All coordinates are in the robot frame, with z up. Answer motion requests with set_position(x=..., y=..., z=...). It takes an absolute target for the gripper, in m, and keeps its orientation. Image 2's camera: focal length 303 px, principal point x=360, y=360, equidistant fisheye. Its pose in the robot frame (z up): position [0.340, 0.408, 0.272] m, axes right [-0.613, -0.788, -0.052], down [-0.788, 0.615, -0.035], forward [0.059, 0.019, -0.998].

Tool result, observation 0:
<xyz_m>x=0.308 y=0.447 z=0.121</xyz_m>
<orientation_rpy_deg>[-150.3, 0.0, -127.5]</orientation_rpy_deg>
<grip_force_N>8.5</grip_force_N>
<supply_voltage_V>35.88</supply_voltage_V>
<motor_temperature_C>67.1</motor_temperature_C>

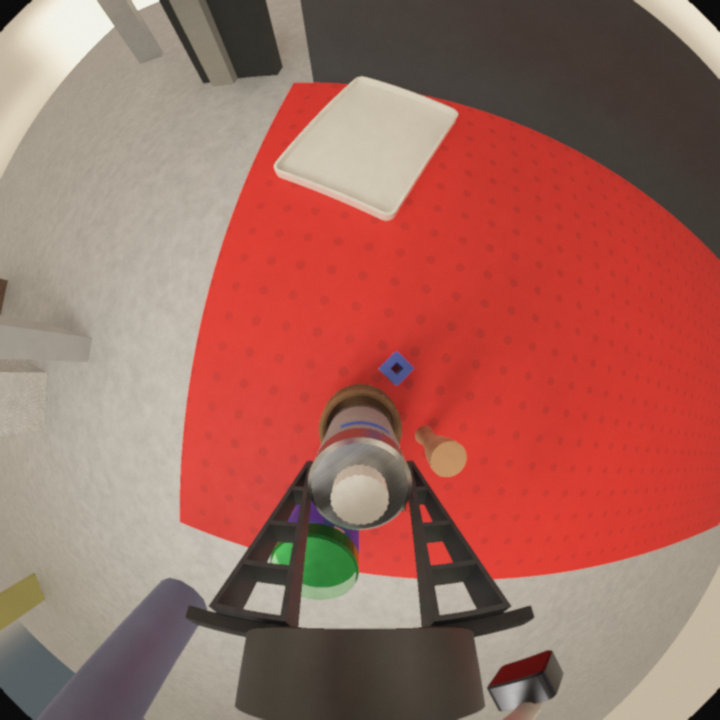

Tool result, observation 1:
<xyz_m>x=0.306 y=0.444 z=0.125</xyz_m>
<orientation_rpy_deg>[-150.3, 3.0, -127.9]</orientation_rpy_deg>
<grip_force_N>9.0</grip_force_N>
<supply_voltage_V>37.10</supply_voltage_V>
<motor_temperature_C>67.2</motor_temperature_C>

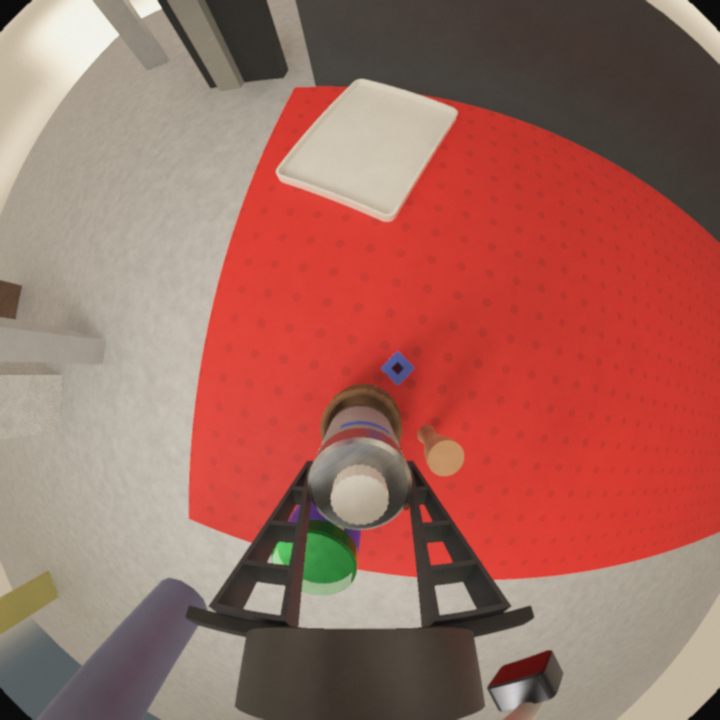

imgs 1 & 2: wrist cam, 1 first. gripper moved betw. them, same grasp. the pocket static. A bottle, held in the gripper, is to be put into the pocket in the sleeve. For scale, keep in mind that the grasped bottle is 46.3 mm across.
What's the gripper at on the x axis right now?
0.306 m

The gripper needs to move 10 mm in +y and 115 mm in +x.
set_position(x=0.421, y=0.454, z=0.125)

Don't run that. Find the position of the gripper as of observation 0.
x=0.308 y=0.447 z=0.121
